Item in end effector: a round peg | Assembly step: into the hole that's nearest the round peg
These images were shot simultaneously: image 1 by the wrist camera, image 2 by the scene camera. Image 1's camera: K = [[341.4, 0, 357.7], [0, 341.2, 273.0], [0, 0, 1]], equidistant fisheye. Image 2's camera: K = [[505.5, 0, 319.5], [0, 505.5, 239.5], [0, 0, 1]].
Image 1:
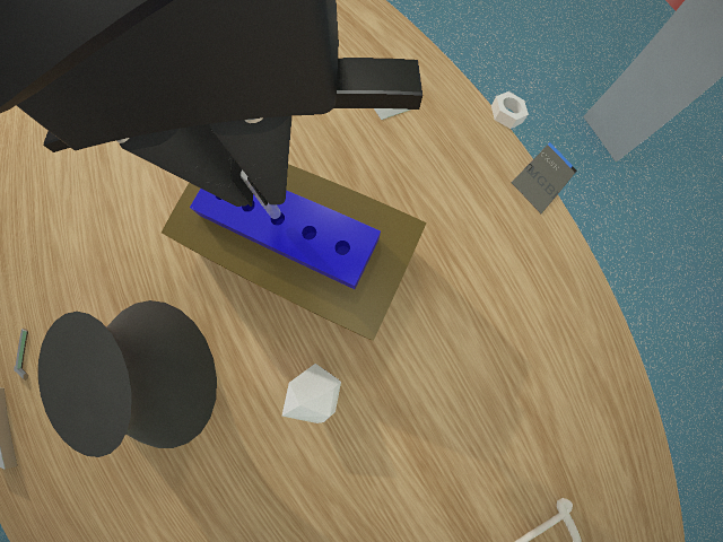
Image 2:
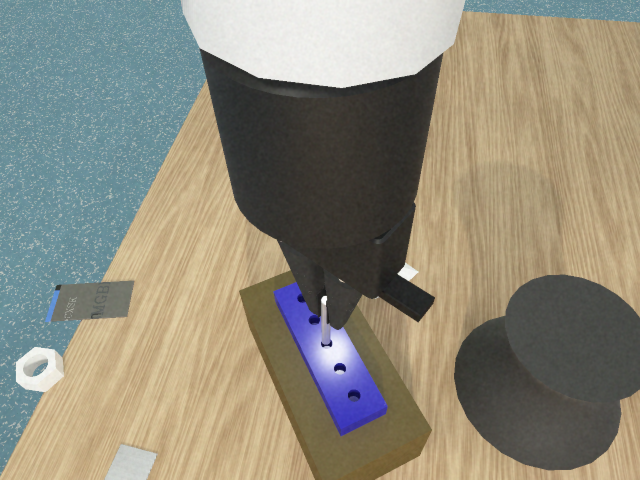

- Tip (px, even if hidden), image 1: (275, 213)
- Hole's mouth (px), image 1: (277, 218)
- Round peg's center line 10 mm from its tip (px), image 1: (270, 206)
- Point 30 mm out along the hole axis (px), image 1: (261, 193)
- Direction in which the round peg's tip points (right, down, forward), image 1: [0.00, 0.16, 0.99]
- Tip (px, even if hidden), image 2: (325, 340)
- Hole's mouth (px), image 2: (326, 343)
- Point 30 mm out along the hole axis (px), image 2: (326, 318)
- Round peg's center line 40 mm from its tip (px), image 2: (326, 304)
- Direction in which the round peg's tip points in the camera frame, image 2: [0.01, 0.63, 0.78]
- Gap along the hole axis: 4.6 mm
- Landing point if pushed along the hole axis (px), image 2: (326, 344)
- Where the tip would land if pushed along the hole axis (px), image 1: (277, 217)
